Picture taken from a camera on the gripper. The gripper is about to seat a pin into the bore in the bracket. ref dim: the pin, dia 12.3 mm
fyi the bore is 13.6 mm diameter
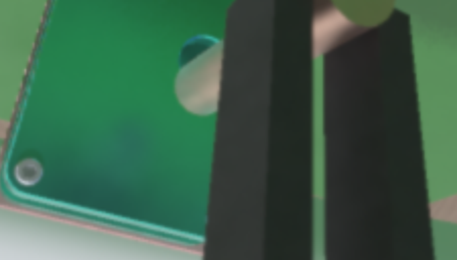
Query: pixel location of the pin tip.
(201, 87)
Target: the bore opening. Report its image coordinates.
(204, 62)
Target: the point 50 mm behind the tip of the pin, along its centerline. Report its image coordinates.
(298, 28)
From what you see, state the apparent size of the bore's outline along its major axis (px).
51 px
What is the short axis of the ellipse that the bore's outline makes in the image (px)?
47 px
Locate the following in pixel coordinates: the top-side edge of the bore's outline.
(205, 37)
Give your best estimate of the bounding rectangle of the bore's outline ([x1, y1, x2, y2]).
[180, 37, 229, 86]
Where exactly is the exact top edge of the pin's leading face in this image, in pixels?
(202, 61)
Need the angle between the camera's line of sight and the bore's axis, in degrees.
21 degrees
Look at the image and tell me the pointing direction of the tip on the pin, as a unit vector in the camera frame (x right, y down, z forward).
[-0.45, 0.26, 0.86]
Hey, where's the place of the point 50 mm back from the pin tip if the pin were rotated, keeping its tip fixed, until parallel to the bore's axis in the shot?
(280, 28)
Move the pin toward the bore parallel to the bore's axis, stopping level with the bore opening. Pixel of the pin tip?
(162, 116)
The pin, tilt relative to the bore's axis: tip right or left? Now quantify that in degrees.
Left, 4 degrees
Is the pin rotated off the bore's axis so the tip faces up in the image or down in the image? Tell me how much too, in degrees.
Down, 1 degree
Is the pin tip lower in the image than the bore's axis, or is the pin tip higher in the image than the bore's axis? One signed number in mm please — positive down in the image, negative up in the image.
+16
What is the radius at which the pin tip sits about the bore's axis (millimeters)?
19 mm
